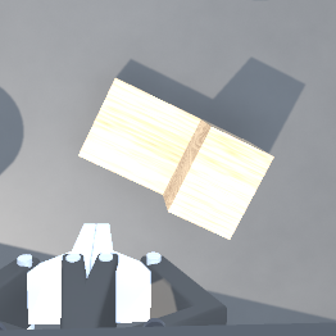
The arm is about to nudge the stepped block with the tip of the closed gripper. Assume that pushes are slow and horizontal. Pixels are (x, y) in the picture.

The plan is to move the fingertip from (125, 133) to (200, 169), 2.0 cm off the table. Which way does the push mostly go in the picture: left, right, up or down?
right

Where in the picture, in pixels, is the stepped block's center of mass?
(188, 161)

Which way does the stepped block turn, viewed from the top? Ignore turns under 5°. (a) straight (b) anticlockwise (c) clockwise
a
